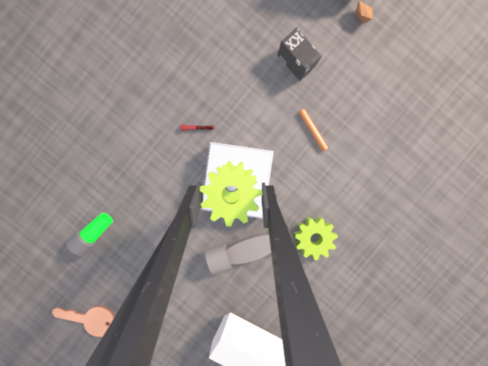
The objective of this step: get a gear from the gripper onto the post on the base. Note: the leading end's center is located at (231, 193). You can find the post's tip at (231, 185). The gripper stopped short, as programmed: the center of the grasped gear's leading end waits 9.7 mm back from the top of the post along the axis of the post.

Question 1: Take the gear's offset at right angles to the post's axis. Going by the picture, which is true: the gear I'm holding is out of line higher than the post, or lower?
lower
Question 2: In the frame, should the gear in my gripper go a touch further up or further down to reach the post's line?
up
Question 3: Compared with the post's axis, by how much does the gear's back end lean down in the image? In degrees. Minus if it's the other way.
0
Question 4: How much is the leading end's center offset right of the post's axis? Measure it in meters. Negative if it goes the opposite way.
0.0006
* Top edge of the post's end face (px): (231, 179)
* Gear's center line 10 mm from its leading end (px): (230, 194)
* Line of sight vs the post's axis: 3°
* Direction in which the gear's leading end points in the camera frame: [0.00, -0.03, 1.00]
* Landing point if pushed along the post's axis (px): (232, 193)
